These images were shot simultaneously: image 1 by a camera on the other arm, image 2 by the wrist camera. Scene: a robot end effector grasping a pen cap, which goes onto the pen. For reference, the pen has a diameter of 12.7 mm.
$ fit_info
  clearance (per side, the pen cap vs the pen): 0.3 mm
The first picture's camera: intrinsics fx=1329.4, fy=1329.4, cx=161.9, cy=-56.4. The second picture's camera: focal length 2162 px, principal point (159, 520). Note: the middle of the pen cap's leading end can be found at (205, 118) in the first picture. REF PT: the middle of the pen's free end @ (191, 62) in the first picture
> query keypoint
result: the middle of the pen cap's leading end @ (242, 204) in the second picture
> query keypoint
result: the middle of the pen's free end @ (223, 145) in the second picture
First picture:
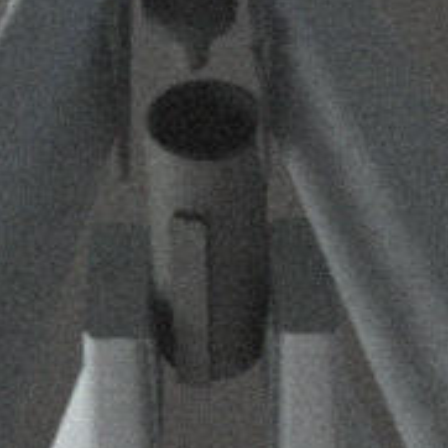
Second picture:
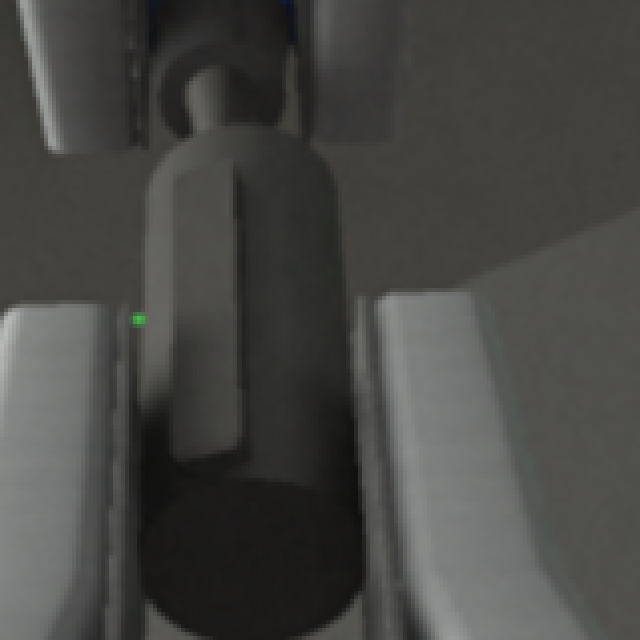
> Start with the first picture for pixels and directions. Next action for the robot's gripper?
Shift the pen cap 1.5 mm left. Then slide it straight on.
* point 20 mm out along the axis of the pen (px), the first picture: (195, 177)
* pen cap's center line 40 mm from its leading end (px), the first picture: (211, 322)
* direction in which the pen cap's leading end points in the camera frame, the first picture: [-0.04, -0.82, -0.58]
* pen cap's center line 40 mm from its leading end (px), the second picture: (252, 536)
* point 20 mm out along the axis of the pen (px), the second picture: (225, 285)
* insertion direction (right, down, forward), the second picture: [0.01, -0.68, 0.73]
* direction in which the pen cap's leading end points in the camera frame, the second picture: [0.01, -0.68, 0.73]
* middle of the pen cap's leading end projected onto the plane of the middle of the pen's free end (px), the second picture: (240, 142)
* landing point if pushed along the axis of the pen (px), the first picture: (204, 63)
